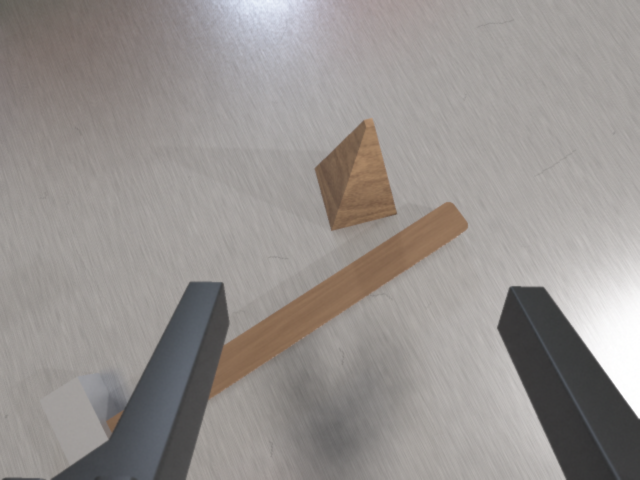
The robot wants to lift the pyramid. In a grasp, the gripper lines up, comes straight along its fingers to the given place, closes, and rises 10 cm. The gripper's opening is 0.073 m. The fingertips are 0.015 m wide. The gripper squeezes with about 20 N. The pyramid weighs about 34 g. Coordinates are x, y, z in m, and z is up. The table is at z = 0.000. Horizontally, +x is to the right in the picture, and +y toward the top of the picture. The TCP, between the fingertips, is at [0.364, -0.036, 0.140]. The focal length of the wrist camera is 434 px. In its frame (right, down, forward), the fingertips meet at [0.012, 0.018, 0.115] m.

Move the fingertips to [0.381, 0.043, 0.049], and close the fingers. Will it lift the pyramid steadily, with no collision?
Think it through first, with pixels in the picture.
Open fingertips: [306, 159] and [450, 161]
Their height above the table: 0.049 m
Way in: clear.
The fingers overlap it by 0.018 m from their tips.
Width at the pads: 0.023 m
Once gripped, the pads press on it about 15° from head-on.
Weight: about 34 g
Center of mass: [358, 177]
The pads can hold that.
Answer: Yes

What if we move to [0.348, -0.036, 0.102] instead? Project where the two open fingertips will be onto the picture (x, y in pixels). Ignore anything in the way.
[204, 311] and [412, 315]

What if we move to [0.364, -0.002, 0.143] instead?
[229, 179] and [496, 182]

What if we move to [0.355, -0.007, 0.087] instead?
[237, 239] and [420, 242]

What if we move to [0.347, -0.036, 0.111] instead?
[193, 310] and [414, 313]
